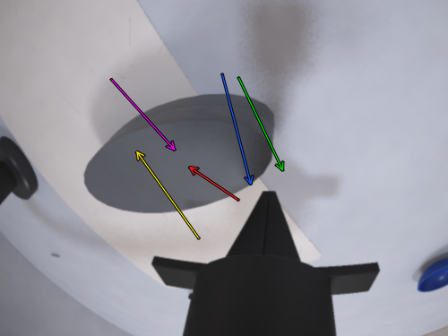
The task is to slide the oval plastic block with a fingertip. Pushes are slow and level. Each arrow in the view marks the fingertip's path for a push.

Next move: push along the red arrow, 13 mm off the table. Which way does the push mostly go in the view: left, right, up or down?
left

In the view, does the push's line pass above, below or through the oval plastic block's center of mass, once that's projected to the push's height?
Through it

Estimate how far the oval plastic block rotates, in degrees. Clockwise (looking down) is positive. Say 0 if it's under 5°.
0
